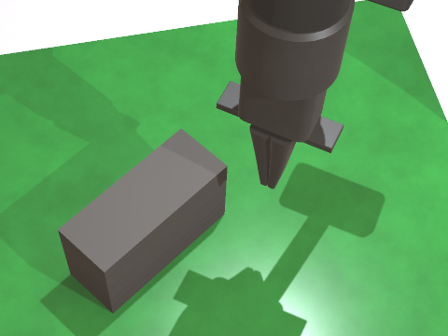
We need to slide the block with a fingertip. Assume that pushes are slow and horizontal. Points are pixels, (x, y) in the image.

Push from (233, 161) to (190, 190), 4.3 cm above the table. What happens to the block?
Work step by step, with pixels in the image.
In the image, it goes mostly left.
The center of mass is at (146, 221).
The push's line passes through the center of mass.
Pushing left, through the center of mass, slides it with almost no turn.
Answer: It slides along with almost no turn.
